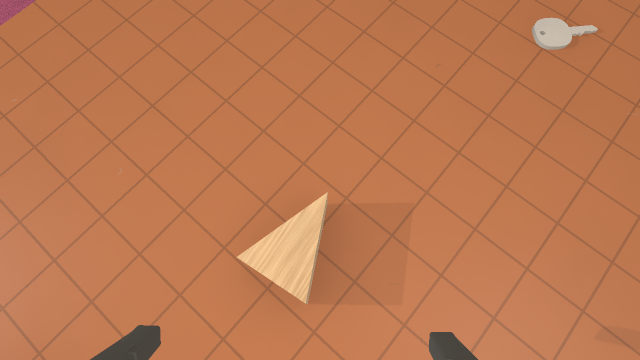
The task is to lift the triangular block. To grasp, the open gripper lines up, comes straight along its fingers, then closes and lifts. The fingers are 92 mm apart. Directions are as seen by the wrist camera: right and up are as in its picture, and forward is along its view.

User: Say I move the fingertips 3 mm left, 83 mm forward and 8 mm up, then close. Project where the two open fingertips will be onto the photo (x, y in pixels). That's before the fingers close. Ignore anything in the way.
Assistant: (218, 260) and (379, 263)

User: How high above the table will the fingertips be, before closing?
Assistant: 25 mm

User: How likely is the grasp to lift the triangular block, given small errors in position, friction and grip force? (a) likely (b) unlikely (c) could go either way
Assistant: c

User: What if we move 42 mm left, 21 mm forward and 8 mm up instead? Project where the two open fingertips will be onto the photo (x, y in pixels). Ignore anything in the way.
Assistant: (80, 292) and (309, 297)

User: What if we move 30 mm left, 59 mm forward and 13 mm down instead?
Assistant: (153, 311) and (334, 315)

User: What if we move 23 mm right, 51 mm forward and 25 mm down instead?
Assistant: (255, 342) and (445, 346)

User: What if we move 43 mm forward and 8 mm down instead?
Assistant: (201, 313) and (400, 318)

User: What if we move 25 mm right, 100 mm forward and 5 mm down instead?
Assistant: (272, 275) and (421, 278)

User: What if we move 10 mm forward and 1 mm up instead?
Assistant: (172, 321) and (421, 327)
